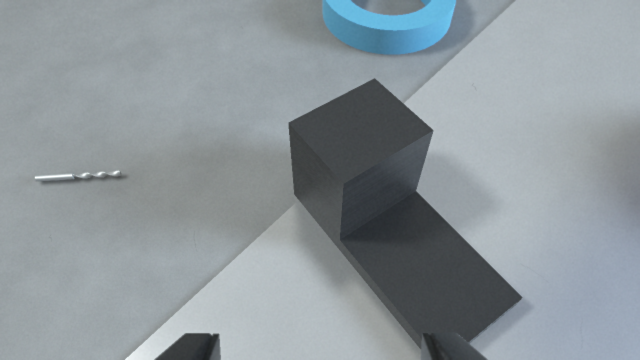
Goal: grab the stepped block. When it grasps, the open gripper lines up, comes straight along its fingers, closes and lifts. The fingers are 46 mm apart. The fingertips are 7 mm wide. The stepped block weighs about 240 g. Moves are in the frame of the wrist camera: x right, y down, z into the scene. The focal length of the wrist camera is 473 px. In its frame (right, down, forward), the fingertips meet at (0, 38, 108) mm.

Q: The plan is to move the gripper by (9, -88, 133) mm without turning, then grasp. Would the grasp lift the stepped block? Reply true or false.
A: false

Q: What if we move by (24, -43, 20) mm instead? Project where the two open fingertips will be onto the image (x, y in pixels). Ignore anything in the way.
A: (323, 161) and (492, 161)

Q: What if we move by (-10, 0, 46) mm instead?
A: (218, 296) and (359, 296)

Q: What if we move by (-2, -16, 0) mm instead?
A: (211, 274) and (412, 274)

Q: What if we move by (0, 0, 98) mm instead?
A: (267, 267) and (373, 266)

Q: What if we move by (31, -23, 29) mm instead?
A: (349, 230) and (506, 230)

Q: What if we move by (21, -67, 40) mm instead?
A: (314, 86) and (461, 86)
